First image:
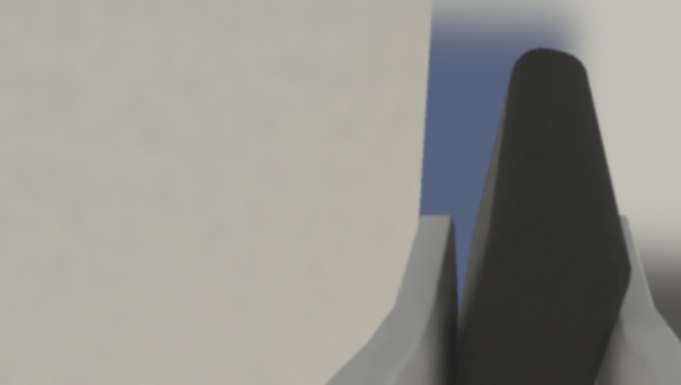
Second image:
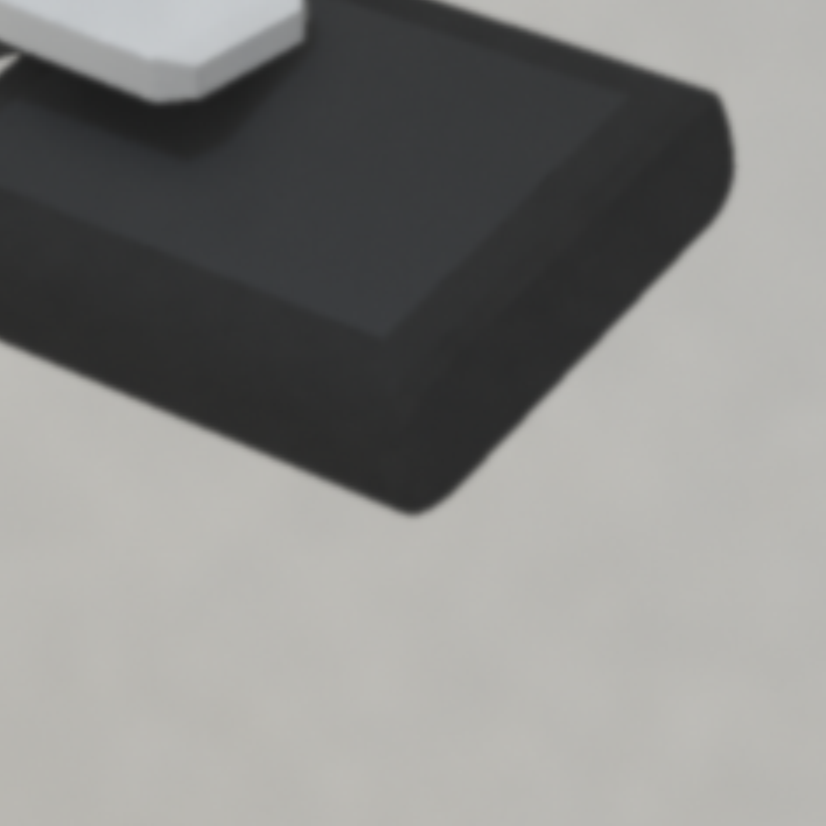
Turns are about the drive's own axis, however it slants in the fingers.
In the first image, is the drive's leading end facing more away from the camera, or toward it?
Away
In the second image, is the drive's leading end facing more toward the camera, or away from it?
Toward
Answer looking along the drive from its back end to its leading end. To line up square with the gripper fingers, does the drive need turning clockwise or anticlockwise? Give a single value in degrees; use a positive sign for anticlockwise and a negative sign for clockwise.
13
